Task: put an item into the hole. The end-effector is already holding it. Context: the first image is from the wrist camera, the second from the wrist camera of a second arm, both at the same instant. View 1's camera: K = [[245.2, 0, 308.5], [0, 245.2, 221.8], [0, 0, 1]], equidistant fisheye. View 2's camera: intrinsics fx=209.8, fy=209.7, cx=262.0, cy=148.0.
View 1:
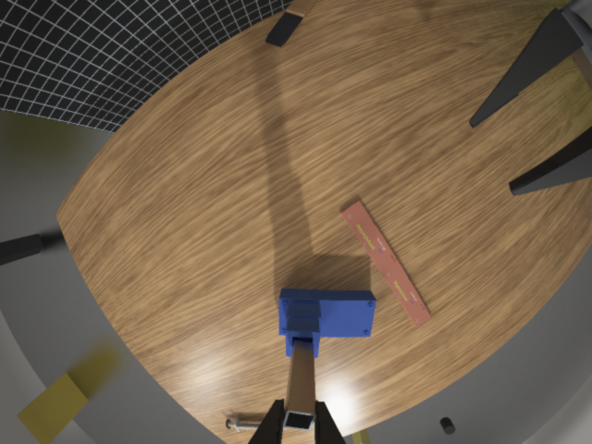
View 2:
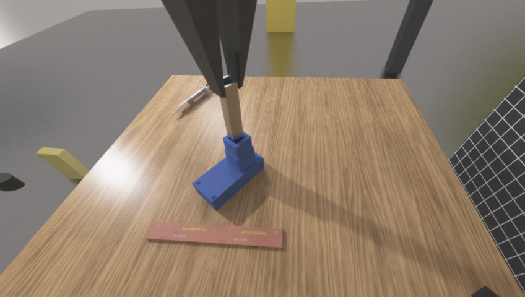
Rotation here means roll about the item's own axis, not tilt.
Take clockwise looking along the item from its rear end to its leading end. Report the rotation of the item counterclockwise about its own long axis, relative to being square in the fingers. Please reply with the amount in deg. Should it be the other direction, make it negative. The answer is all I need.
-10.0

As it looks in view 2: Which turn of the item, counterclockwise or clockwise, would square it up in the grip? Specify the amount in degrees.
10.0° counterclockwise

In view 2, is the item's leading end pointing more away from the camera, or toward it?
Away
